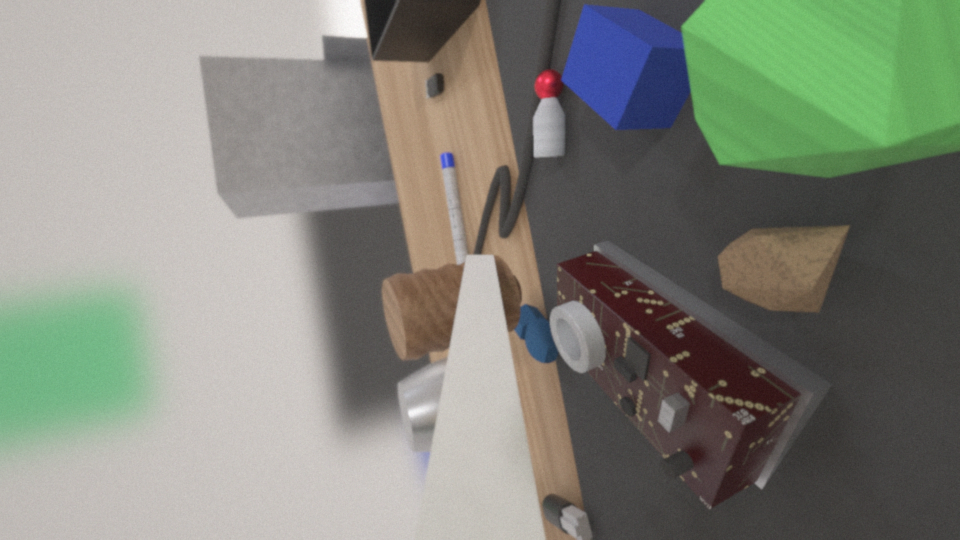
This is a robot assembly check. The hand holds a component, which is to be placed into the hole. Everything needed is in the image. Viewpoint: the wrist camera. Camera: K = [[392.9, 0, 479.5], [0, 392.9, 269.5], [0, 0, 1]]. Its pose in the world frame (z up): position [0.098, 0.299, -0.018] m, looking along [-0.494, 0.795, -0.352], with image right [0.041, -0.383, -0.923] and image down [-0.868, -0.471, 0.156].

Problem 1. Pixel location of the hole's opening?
(567, 339)
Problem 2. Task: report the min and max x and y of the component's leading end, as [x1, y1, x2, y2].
[504, 273, 522, 306]
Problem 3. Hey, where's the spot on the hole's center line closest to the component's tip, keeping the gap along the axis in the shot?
(545, 348)
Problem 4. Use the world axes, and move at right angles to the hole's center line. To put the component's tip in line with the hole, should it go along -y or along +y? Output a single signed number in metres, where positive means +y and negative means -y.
-0.0250
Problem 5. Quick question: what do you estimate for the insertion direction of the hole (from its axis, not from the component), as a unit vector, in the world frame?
[0.16, 0.00, -0.99]
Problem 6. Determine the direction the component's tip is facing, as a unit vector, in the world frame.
[0.00, 0.08, -1.00]
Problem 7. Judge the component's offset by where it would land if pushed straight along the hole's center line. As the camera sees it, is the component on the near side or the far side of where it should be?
the far side
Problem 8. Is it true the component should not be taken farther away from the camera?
Yes
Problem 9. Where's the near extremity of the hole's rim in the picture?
(577, 338)
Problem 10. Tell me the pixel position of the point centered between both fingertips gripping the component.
(480, 291)
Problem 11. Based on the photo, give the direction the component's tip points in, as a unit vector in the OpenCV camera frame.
[0.89, -0.19, 0.41]
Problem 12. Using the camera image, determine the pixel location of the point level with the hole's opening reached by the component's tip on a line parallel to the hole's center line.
(533, 283)
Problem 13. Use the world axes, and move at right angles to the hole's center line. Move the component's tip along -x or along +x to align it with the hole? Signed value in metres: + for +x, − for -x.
-0.0106
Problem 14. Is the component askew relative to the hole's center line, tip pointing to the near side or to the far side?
Far side
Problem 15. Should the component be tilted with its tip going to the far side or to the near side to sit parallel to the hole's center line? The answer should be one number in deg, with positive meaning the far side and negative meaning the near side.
-9.8
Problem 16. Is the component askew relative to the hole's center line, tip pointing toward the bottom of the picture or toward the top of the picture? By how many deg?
Down, 3.7 degrees
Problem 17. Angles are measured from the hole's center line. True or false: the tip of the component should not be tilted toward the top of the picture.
False
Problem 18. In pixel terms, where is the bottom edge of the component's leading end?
(518, 306)
